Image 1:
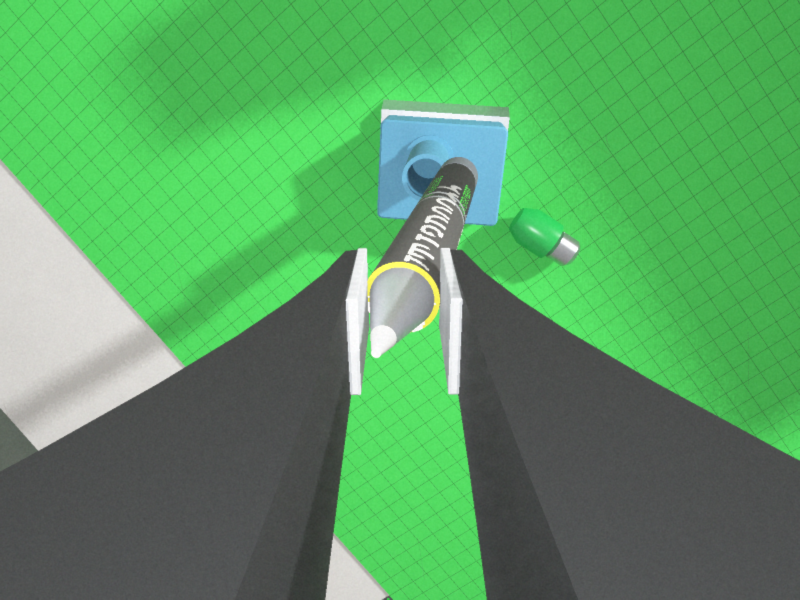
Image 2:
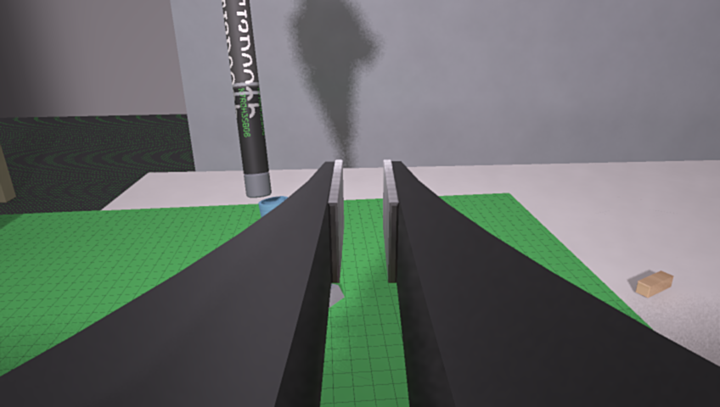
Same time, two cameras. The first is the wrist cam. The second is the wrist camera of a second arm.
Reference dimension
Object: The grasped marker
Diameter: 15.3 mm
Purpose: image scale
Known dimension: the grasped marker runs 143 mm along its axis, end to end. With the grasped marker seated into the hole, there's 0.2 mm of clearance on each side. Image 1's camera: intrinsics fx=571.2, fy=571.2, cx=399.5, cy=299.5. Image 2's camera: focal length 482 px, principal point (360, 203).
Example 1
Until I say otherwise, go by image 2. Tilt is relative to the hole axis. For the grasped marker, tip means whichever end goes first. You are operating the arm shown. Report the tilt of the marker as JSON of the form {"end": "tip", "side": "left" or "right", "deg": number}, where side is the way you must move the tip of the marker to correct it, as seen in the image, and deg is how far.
{"end": "tip", "side": "right", "deg": 4}

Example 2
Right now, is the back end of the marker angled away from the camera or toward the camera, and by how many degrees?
Away from the camera, 5 degrees

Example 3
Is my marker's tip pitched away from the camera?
No.

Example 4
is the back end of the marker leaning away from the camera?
yes

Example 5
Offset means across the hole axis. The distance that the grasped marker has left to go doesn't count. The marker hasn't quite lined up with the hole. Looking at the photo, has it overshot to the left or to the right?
It has overshot to the left.

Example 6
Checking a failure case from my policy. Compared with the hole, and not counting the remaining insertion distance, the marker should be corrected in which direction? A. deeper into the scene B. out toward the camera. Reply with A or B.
A
